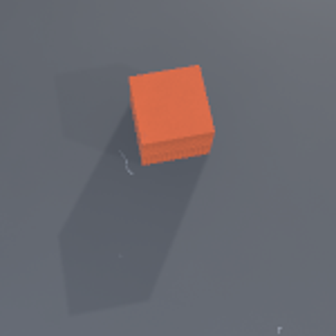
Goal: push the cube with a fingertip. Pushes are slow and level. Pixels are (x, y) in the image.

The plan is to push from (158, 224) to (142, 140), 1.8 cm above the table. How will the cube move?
It slides, and turns clockwise by about 20° (seen from above).

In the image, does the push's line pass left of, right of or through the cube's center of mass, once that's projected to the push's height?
Left of it

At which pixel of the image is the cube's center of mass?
(170, 116)

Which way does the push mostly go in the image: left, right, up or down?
up
